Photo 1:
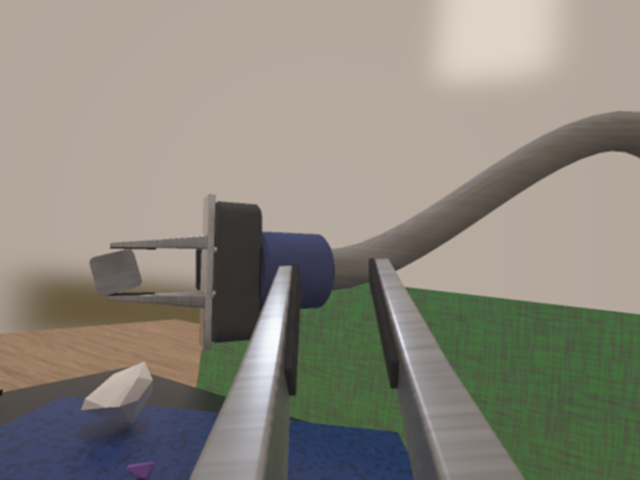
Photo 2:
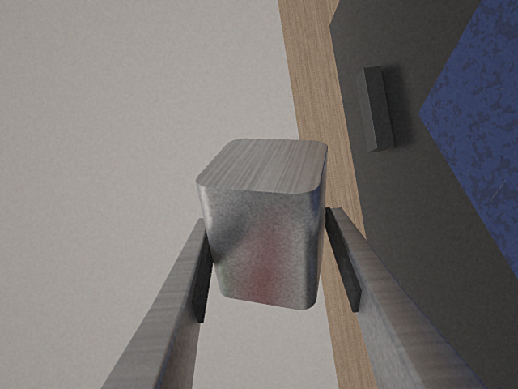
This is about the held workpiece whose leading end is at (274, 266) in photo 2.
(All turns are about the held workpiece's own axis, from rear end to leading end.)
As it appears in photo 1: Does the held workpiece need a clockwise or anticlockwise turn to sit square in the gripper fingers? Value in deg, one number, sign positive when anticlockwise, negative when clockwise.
-16
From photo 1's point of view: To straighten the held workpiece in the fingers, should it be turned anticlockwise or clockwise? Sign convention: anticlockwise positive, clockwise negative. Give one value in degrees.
-16
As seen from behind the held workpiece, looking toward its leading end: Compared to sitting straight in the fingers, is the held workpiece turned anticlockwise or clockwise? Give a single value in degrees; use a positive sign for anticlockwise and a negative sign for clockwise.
-16
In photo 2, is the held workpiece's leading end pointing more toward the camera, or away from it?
away
